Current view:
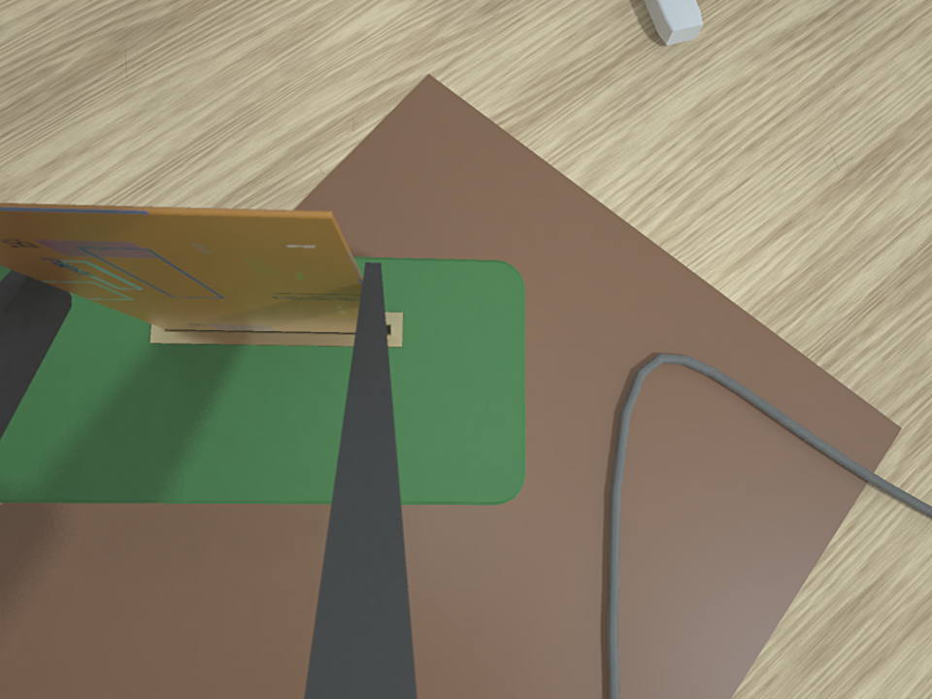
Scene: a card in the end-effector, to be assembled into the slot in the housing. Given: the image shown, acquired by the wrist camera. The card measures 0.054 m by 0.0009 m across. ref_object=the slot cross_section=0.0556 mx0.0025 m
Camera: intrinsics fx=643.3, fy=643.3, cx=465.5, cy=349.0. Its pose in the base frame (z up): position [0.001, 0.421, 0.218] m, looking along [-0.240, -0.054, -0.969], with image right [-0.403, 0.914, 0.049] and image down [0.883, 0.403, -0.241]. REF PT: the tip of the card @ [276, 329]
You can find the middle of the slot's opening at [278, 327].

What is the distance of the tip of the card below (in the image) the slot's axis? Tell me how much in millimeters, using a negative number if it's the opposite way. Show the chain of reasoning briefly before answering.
Tip at [276, 329], slot at [278, 327]
Gap along the axis ≈ 1.3 mm
Pushed straight in, it lands at [278, 330]
Its miss has a component of 2.9 px down in the image
Scale that way ≈ 3.96 px/mm
Offset = 2.9 / 3.96 = 0.7 mm
Final answer: 0.7

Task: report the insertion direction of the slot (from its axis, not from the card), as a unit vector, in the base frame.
[-0.10, -0.04, -0.99]

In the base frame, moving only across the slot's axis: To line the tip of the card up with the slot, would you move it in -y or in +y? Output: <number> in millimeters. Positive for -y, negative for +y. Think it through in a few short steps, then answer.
Move right ≈ -0.1 mm, along [-0.41, 0.91, 0.00]
Move down in the image ≈ -0.7 mm, along [0.91, 0.41, -0.11]
y: -0.1 × 0.91 + -0.7 × 0.41 = -0.4 mm
Final answer: 0.4

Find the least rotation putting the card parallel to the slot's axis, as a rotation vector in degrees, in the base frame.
[0, 0, 0]

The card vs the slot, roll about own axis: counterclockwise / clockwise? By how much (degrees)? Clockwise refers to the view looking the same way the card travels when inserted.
0 degrees

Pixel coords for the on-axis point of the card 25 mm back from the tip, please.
[247, 310]

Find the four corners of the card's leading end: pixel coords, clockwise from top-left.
[171, 325], [381, 329], [380, 333], [171, 329]

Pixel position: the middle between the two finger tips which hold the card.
[216, 279]

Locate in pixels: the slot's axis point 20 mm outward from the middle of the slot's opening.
[255, 312]

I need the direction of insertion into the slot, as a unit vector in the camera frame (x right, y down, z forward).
[-0.05, 0.13, 0.99]

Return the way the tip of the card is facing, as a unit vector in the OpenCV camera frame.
[-0.05, 0.13, 0.99]

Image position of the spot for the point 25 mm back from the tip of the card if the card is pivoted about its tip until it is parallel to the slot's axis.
[247, 310]

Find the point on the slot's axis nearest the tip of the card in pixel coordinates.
[276, 326]
